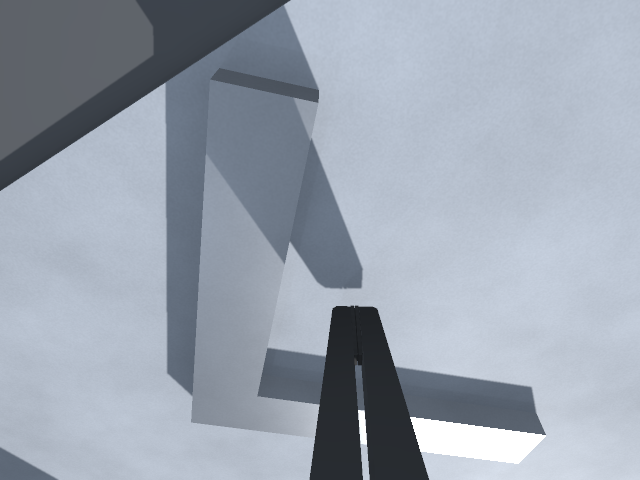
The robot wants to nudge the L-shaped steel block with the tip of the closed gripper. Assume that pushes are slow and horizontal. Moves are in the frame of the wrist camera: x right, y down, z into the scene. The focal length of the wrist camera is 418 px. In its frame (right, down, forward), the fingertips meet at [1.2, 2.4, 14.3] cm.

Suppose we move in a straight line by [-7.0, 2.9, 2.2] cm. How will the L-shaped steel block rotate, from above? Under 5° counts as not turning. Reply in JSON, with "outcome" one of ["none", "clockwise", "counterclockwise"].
{"outcome": "counterclockwise"}
